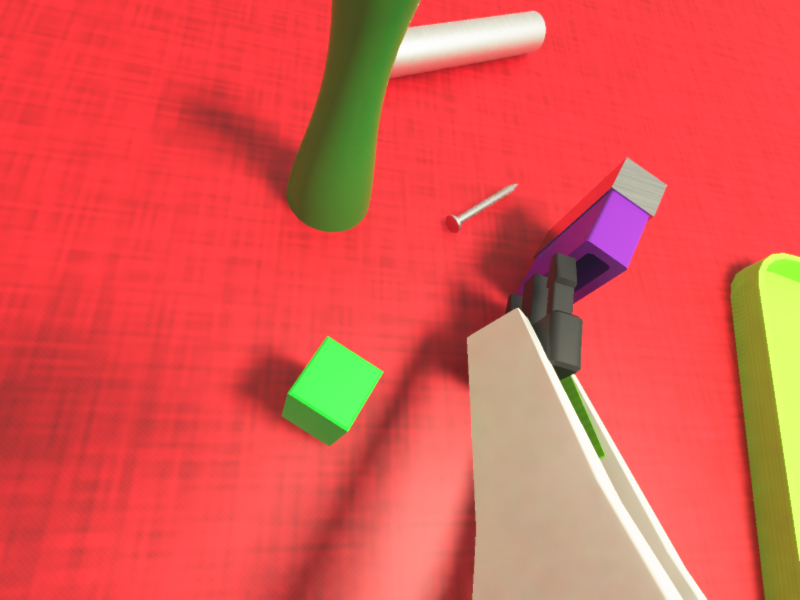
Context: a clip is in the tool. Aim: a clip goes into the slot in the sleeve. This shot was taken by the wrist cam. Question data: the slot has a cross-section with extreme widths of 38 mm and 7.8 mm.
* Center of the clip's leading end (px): (538, 280)
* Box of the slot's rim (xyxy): [522, 251, 612, 315]
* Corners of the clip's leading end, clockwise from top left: (507, 297), (556, 252), (576, 258), (524, 302)
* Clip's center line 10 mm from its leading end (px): (536, 308)
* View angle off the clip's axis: 60 degrees
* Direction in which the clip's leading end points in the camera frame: [0.21, -0.88, 0.43]
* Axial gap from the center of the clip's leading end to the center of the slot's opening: 4.1 mm
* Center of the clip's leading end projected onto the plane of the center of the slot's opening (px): (543, 271)
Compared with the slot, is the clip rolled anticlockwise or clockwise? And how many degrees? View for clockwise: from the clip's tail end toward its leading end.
3 degrees anticlockwise
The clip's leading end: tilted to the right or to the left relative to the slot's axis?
Left
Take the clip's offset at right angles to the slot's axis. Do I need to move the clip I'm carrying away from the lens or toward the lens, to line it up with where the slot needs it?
I need to move it away from the lens.
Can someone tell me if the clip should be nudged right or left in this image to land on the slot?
It should be nudged right.
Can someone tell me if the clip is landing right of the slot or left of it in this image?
It's landing left of it.
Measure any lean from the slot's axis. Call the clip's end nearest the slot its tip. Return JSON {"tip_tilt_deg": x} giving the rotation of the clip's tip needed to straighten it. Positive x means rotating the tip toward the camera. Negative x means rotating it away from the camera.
{"tip_tilt_deg": -7}
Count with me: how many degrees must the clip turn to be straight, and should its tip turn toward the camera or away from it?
7 degrees, away from the camera.
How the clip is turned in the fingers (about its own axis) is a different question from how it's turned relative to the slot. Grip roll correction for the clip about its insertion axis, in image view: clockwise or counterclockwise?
clockwise
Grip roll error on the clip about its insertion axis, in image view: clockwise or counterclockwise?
counterclockwise
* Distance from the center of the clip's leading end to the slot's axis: 8.0 mm
